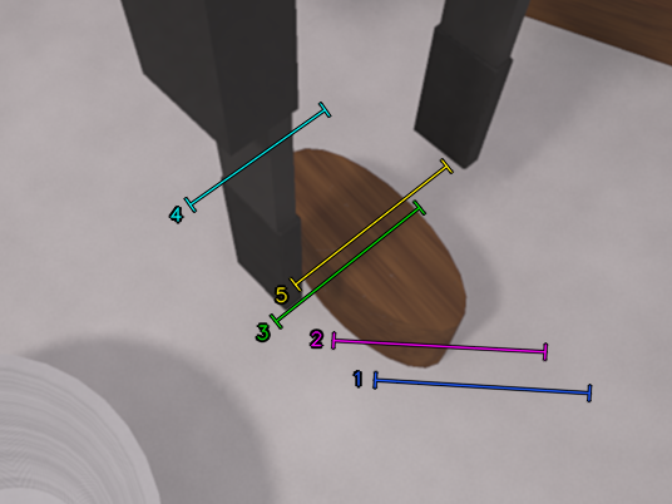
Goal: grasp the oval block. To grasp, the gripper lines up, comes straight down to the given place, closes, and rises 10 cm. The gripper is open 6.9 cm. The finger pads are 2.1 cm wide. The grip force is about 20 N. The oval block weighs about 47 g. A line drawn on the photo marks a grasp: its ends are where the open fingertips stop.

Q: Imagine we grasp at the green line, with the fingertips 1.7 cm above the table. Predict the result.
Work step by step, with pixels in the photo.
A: Open fingertips: (276, 321) and (419, 207)
Way in: clear.
The fingers overlap it by 1.5 cm from their tips.
Width at the pads: 3.6 cm
Once gripped, the pads press on it head-on.
Weight: about 47 g
Center of mass: (365, 257), 0.2 cm horizontally from the middle of where it's gripped
The pads can hold that.
Answer: It's held firmly, and lifts cleanly.
